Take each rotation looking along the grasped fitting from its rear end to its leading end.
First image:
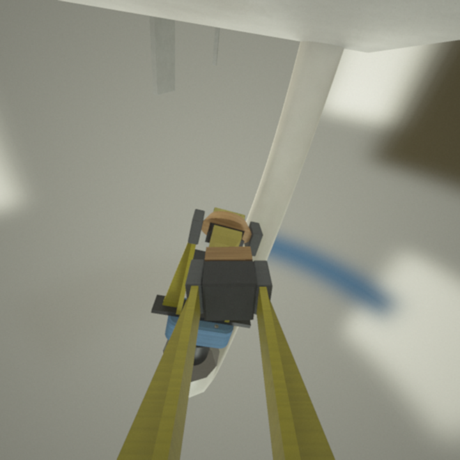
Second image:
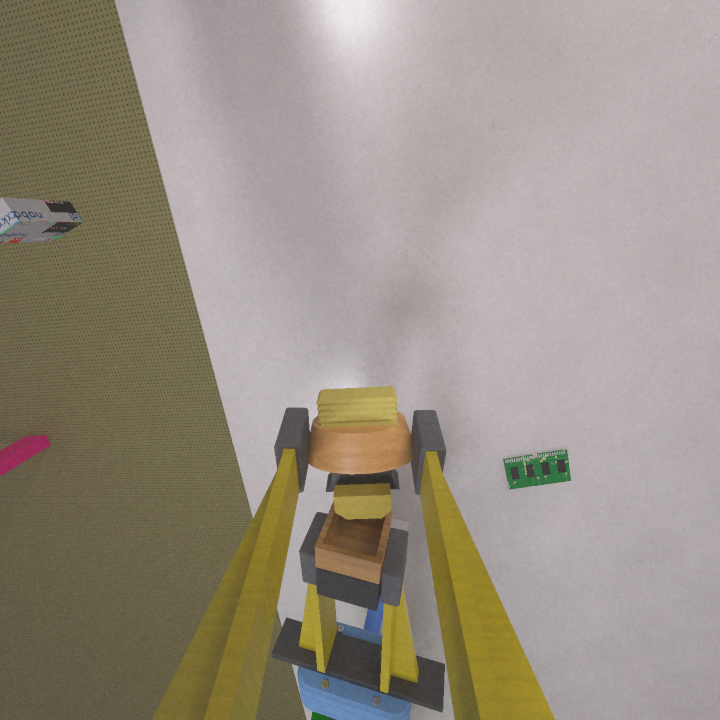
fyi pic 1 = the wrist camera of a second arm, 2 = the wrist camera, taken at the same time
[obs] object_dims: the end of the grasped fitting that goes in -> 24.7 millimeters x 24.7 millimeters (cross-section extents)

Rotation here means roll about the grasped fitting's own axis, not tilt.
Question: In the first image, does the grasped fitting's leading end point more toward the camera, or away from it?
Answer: Toward
